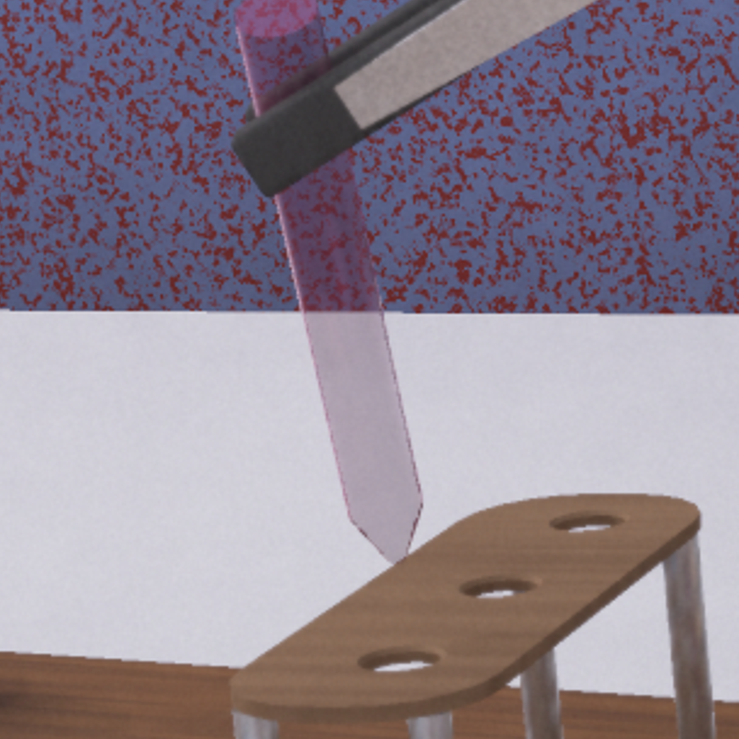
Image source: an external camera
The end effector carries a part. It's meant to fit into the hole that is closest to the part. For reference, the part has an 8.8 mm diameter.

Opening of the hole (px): (401, 658)
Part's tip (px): (396, 557)
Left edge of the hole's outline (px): (361, 662)
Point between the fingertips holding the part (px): (257, 151)
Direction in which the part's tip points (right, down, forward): [0.11, 0.74, 0.67]
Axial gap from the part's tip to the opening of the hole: 12.3 mm
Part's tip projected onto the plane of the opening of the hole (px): (407, 659)
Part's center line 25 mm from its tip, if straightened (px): (374, 346)

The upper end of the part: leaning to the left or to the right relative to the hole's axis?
Left

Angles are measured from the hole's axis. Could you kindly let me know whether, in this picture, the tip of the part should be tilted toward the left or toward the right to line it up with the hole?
The tip should be tilted toward the left.

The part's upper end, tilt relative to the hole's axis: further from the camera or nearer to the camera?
Nearer

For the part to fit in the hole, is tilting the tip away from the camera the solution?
No
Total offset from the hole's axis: 1.2 mm
